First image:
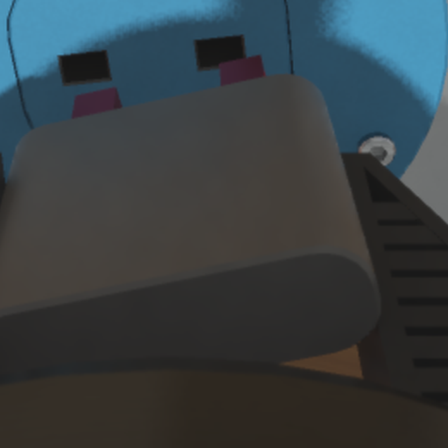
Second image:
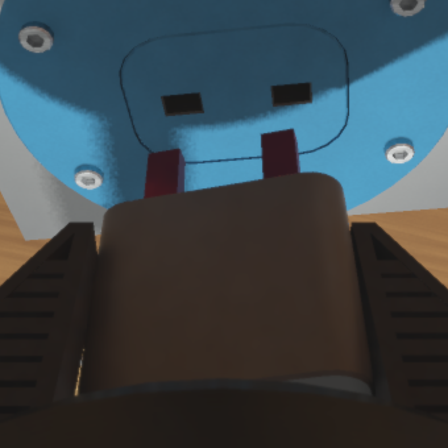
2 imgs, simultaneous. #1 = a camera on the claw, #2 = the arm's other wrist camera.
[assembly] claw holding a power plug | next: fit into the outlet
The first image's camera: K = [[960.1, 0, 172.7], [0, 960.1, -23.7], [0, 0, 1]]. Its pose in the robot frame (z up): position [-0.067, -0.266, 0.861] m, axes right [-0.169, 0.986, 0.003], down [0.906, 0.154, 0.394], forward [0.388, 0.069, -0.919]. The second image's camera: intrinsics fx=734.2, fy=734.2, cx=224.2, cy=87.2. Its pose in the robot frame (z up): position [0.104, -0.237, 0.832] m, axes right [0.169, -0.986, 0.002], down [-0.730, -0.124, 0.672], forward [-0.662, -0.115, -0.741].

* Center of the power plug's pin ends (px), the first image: (170, 84)
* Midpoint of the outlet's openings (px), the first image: (152, 60)
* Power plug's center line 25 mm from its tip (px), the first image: (170, 184)
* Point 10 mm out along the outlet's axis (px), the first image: (151, 92)
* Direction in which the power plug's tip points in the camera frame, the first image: [0.00, -0.39, 0.92]
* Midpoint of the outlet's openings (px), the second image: (236, 99)
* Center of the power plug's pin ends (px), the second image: (222, 146)
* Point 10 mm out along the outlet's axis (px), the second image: (237, 135)
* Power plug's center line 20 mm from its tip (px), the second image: (222, 231)
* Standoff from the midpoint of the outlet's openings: 11.0 mm
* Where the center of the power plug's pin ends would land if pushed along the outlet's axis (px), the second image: (222, 106)
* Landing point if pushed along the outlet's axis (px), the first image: (170, 50)
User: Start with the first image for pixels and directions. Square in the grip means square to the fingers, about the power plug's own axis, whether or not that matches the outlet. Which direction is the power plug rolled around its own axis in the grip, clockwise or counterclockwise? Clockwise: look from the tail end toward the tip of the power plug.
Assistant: Counterclockwise
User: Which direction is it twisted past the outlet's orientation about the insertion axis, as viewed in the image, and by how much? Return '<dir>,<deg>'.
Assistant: counterclockwise,7
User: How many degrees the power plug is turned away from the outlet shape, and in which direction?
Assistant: 7° counterclockwise
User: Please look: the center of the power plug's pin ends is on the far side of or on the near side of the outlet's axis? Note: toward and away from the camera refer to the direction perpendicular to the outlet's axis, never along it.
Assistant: Near side
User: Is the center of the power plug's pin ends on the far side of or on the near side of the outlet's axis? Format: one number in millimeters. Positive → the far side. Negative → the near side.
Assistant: -1.9
